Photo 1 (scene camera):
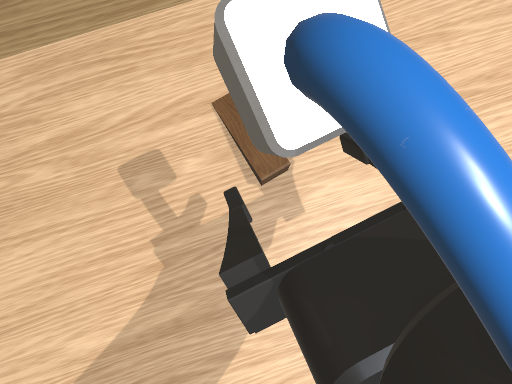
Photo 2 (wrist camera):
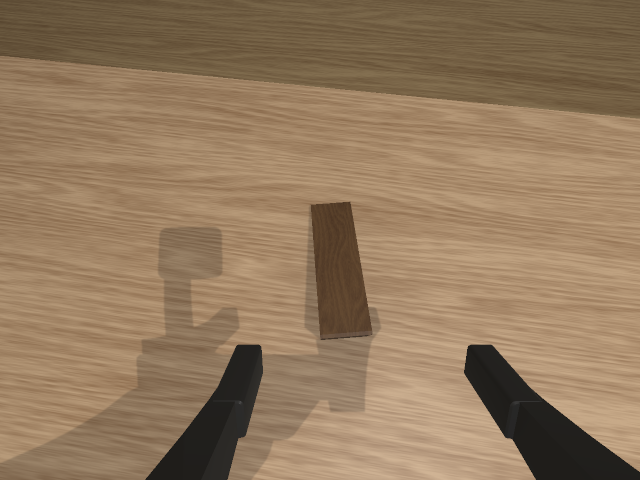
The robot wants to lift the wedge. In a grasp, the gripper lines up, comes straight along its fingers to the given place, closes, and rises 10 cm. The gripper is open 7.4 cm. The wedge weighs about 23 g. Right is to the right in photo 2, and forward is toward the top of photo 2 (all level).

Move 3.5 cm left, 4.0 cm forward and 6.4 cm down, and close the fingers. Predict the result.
A finger hits the wedge on the way in.

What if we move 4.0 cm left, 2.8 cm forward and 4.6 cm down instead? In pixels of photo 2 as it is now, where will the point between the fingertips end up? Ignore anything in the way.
[275, 300]

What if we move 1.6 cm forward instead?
[361, 314]
